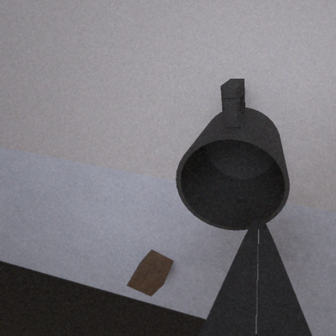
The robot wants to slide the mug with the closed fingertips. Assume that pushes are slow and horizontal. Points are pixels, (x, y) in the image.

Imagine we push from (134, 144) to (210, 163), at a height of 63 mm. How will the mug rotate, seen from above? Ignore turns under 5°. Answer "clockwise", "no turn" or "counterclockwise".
no turn
